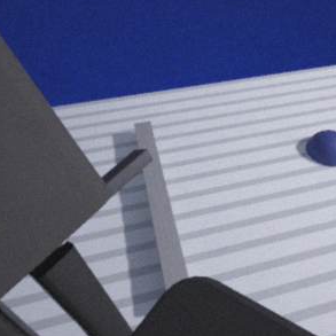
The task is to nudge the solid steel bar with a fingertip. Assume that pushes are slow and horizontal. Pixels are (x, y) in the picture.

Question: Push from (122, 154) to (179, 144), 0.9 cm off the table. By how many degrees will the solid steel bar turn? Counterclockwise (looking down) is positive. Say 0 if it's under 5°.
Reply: -27
